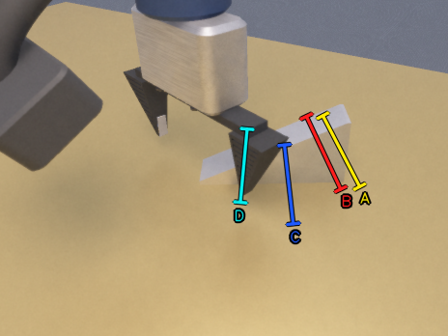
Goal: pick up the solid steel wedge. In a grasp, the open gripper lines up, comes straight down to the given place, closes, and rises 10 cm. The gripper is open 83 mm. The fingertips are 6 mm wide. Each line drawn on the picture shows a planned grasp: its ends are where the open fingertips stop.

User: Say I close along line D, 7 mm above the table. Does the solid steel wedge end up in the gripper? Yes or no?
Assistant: Yes
